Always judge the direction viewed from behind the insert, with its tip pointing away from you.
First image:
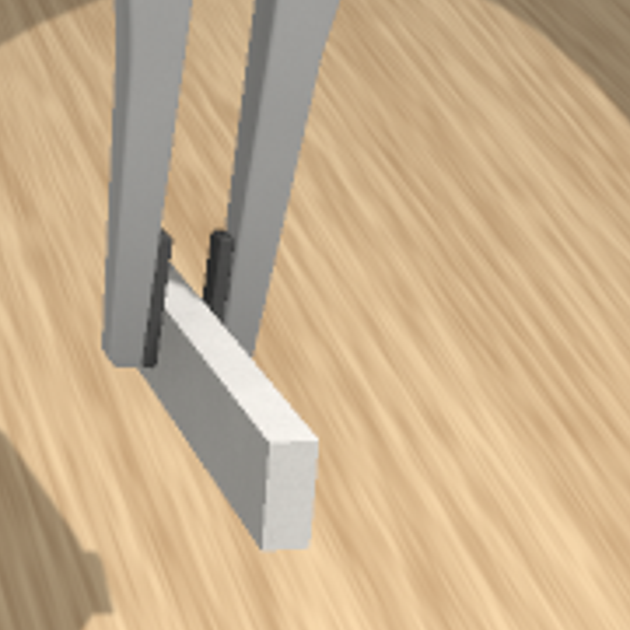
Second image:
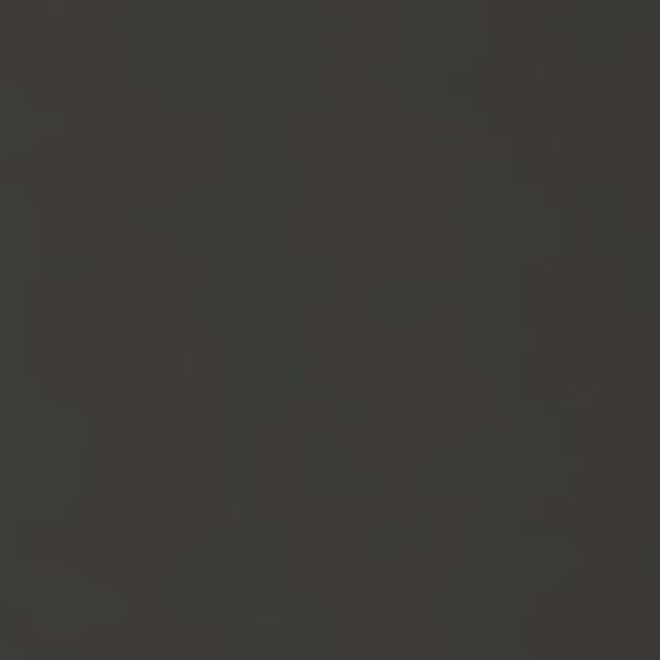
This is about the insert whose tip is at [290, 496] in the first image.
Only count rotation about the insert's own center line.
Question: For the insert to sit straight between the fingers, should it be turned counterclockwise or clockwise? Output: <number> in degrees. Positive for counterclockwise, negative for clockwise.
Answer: 5
